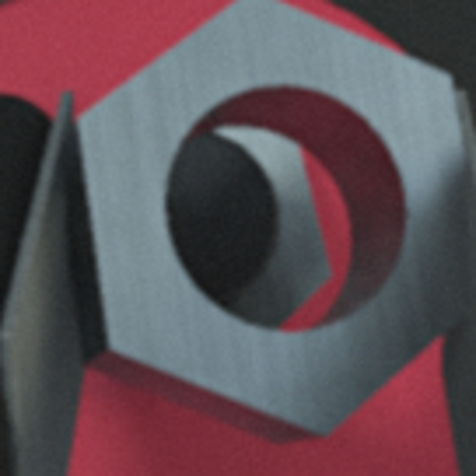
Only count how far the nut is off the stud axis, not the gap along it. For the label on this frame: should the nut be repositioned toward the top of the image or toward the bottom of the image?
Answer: Top
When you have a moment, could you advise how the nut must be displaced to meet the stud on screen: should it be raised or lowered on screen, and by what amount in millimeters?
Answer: Raised, 3.4 mm
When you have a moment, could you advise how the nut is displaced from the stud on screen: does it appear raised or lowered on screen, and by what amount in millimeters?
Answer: Lowered, 3.4 mm
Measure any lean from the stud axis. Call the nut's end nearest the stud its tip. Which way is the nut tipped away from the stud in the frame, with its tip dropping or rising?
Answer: dropping
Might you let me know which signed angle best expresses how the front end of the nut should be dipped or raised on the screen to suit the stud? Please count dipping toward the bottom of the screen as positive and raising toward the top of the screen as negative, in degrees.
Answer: -4.2°
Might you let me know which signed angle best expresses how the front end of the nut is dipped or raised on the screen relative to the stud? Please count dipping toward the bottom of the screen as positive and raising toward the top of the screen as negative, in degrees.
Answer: +4.2°
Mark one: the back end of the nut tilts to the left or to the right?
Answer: right
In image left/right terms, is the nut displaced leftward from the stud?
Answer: No
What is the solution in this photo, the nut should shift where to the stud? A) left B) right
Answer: A
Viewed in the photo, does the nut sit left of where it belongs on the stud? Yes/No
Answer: No
